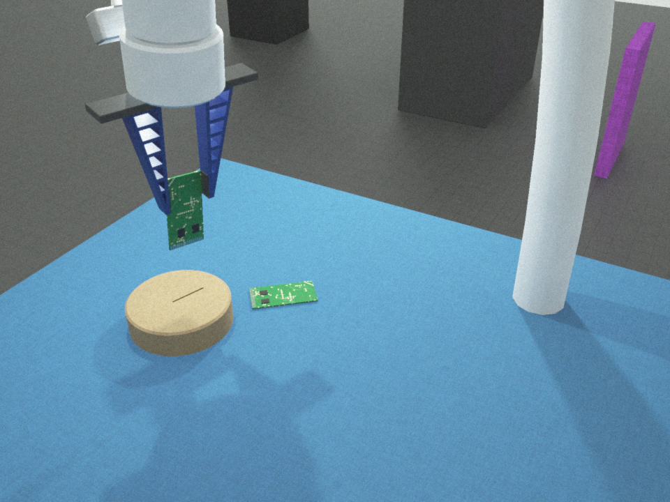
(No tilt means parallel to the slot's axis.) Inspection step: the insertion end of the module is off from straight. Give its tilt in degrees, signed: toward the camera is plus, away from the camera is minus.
2°

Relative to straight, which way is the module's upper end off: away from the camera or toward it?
Its upper end is off away from the camera.

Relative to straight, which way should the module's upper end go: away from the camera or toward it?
Its upper end should go toward the camera.

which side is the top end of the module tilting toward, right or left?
right

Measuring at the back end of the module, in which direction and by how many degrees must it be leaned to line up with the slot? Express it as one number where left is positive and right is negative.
+4°

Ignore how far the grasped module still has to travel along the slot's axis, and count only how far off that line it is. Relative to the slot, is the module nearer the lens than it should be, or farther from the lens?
Nearer

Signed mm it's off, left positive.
-5.4 mm

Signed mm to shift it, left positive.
5.4 mm
